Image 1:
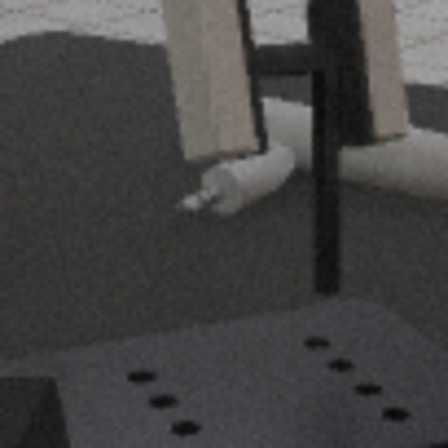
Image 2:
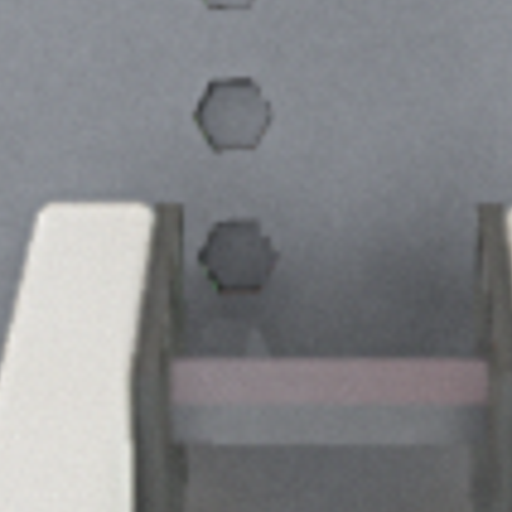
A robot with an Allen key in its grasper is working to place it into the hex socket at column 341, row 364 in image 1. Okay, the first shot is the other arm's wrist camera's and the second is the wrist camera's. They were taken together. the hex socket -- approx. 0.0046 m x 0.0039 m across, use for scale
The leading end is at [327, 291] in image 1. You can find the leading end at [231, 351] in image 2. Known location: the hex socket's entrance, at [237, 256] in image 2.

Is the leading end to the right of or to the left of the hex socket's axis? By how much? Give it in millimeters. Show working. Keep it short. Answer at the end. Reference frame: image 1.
Leading end at [327, 291], hex socket at [341, 364]
Gap along the axis ≈ 9.7 mm
Pushed straight in, it lands at [326, 351]
Its miss has a component of 14.4 px to the left
Scale that way ≈ 6.63 px/mm
Offset = 14.4 / 6.63 = 2.2 mm
So: 2.2 mm left
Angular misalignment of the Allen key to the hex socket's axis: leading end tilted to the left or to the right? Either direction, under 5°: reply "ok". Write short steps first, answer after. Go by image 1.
Leading end at [327, 291]
30 mm back along its center line: [326, 86]
If it were straight, that would be at [330, 86]
The difference has a component of 4.6 px to the left
At about 7.32 px/mm, that's 4.6 / 7.32 = 0.6 mm
Its rear end leans asin(0.6 / 30) = 1° that way, so its leading end points to the right
So: ok
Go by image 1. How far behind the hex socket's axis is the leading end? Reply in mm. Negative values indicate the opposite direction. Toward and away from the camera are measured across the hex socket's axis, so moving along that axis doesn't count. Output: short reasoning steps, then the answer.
Leading end at [327, 291], hex socket at [341, 364]
Gap along the axis ≈ 9.7 mm
Pushed straight in, it lands at [326, 351]
Its miss has a component of 13.4 px away from the viewer
Scale that way ≈ 2.91 px/mm
Offset = 13.4 / 2.91 = 4.6 mm
So: 4.6
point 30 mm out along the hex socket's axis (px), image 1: [345, 167]
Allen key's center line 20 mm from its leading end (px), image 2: [226, 377]
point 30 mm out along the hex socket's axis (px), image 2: [219, 269]
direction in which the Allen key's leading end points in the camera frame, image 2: [-0.03, -0.01, 1.00]
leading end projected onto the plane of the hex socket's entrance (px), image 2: [237, 342]
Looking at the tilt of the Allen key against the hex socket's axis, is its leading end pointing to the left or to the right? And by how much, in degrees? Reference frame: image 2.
1° left
